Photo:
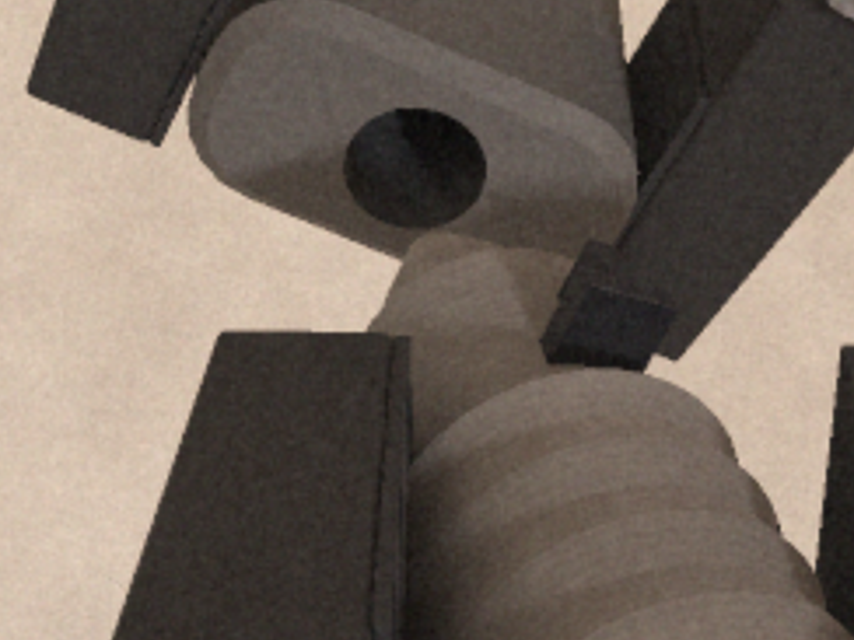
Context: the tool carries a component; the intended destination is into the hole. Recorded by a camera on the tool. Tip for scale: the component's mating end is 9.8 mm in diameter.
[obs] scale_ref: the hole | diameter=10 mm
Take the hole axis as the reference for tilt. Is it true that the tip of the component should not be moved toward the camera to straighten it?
No
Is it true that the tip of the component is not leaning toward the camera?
Yes
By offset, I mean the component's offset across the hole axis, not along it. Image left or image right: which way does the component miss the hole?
Image right
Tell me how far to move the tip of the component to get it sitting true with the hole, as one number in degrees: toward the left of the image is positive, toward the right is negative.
-16°
